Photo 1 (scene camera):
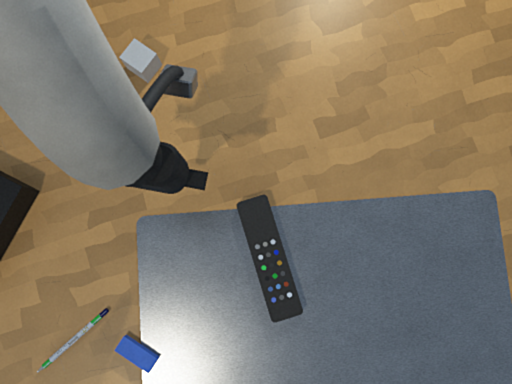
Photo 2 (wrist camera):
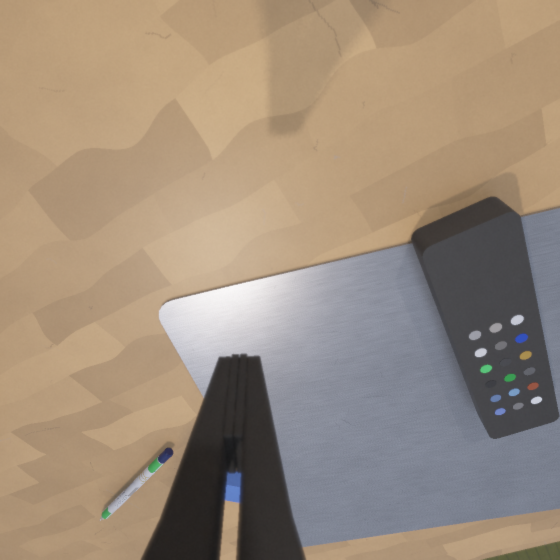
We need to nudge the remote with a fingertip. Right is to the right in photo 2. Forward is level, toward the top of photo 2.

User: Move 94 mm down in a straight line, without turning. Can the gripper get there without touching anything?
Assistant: Yes
